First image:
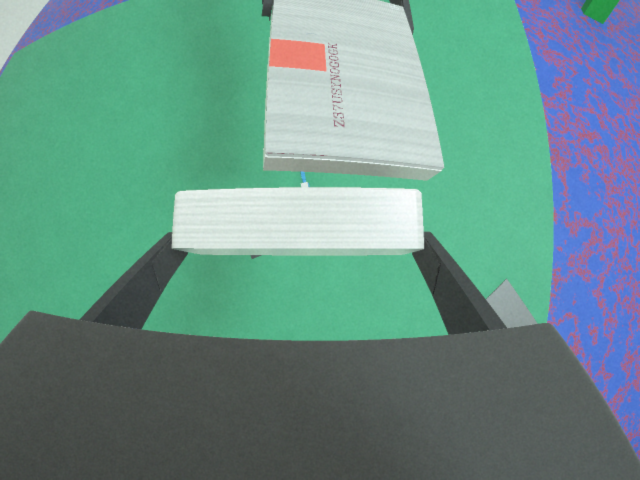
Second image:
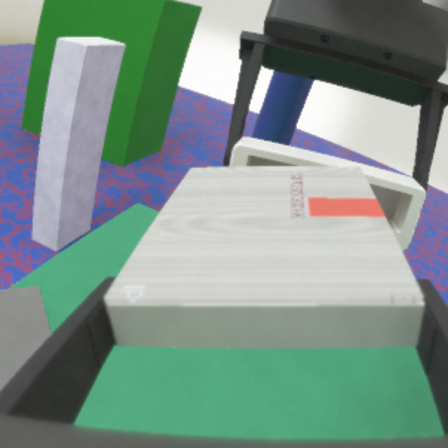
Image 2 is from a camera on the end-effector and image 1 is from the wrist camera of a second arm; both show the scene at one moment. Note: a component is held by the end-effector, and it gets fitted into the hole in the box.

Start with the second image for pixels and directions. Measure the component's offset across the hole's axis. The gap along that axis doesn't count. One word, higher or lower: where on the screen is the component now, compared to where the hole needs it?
higher
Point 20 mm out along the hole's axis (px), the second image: [329, 206]

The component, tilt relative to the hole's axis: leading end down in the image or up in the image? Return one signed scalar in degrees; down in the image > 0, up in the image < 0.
-4
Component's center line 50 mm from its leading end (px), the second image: [270, 226]
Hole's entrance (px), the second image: [327, 194]
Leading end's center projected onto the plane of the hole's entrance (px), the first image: [359, 195]
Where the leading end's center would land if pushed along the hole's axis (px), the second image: [276, 175]
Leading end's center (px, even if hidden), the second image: [275, 180]
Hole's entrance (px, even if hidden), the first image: [295, 197]
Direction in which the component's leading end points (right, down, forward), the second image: [-0.03, -0.51, 0.86]

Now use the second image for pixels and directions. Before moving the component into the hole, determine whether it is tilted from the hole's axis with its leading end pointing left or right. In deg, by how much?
Left, 1°

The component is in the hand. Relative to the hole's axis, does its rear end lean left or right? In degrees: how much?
Right, 1°

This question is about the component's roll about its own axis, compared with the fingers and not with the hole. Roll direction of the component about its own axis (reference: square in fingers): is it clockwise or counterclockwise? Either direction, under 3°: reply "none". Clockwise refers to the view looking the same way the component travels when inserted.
none
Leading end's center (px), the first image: [358, 168]
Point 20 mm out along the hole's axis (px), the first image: [296, 149]
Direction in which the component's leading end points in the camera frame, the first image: [0.04, 0.98, -0.18]

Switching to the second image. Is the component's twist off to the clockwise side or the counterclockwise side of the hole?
counterclockwise
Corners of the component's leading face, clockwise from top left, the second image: [193, 169], [358, 168], [357, 194], [195, 194]
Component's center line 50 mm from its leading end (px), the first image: [348, 70]

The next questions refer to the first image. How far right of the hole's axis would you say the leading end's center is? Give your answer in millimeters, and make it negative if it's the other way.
24.3
